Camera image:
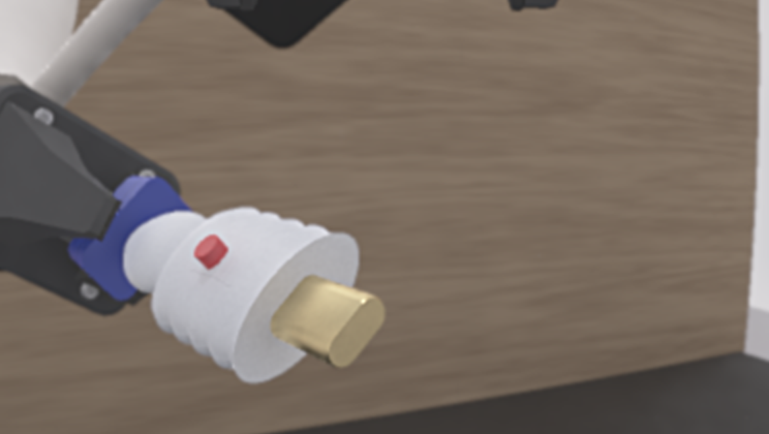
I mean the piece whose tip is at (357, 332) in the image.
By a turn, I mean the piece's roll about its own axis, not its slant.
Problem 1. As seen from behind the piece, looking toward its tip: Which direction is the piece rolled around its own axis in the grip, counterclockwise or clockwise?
Counterclockwise
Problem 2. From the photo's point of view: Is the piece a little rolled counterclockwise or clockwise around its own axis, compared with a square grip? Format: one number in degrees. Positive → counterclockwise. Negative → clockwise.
-16
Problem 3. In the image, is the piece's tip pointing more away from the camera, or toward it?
Toward
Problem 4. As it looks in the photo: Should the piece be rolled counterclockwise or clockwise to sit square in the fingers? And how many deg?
Counterclockwise, 16°
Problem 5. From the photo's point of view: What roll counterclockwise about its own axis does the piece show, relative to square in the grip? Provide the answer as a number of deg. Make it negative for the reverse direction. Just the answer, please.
-16
